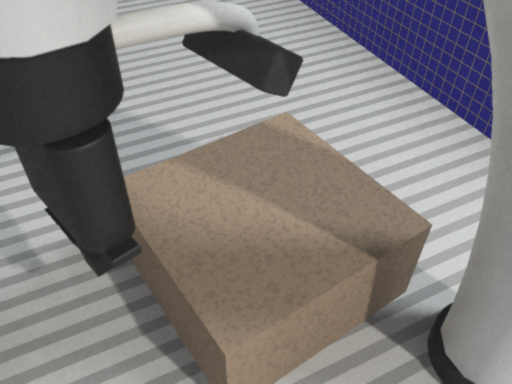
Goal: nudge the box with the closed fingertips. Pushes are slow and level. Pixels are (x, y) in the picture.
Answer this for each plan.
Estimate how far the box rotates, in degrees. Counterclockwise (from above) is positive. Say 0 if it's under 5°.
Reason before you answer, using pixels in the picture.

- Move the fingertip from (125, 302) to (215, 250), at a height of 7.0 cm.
Center of mass: (262, 240)
Looking along the push, its line passes 0.3 cm right of the center of mass.
That leaves almost no lever to turn it.
Answer: 0
